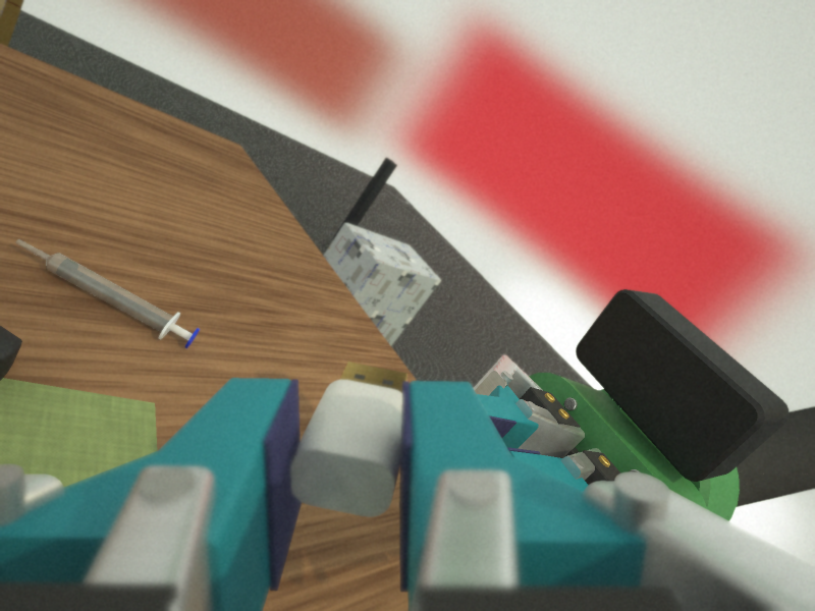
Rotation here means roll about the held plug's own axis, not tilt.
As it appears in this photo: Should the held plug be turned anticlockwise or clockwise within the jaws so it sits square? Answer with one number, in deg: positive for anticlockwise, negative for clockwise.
8.4

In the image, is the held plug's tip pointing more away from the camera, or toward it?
Away

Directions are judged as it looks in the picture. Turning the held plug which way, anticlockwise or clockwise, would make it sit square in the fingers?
Anticlockwise

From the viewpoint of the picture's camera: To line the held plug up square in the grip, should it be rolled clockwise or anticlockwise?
Anticlockwise
